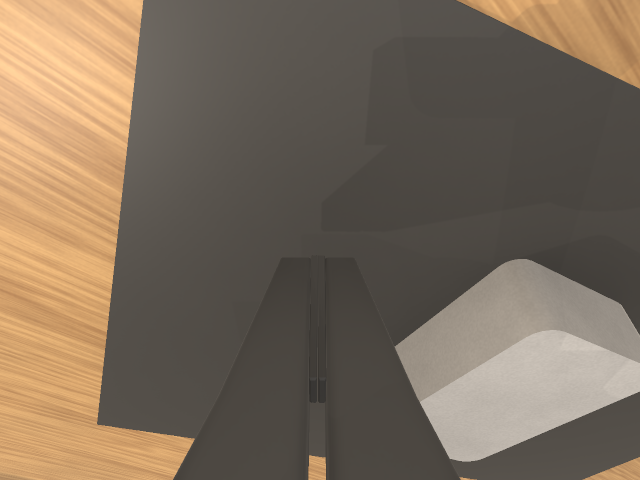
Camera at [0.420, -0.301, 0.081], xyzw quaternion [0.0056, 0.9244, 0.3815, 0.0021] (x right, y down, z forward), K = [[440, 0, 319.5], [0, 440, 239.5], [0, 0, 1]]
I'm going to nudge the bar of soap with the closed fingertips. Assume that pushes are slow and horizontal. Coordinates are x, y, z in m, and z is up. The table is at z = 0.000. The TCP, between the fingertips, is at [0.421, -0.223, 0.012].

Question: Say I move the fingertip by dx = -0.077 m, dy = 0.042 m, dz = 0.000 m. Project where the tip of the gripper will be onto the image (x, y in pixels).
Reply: [576, 358]

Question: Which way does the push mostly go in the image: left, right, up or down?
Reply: right

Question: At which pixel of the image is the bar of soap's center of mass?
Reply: [489, 376]

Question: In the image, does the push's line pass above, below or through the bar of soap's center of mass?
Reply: Above it

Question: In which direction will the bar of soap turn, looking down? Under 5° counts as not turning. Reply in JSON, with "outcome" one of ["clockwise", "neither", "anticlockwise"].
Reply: {"outcome": "clockwise"}
